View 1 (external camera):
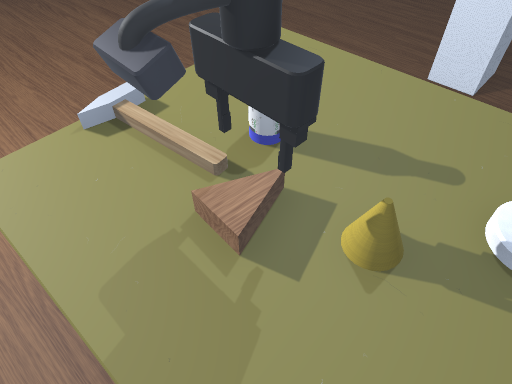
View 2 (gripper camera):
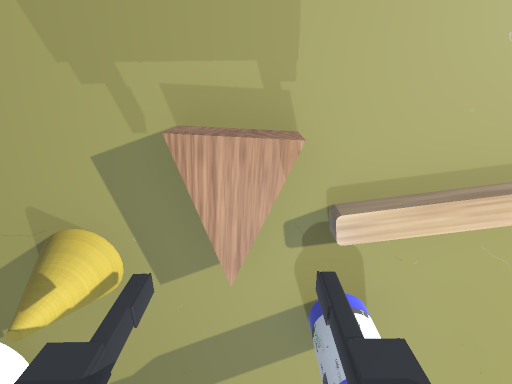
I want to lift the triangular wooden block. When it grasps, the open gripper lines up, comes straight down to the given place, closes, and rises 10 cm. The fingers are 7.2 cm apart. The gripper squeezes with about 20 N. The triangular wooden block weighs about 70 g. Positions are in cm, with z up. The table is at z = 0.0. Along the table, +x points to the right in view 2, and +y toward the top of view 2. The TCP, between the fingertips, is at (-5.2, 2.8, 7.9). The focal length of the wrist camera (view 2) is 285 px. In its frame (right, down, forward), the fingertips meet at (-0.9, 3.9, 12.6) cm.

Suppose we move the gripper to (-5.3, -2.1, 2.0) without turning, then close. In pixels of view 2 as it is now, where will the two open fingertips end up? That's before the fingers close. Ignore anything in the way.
(188, 286) and (292, 285)

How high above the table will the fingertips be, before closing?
2.0 cm

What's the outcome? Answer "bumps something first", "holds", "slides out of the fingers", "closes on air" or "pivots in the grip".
closes on air

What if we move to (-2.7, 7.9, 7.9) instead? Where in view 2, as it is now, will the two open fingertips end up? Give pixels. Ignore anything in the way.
(202, 171) and (392, 169)

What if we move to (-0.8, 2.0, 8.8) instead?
(251, 312) and (423, 310)

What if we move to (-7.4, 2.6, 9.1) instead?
(88, 305) and (267, 303)
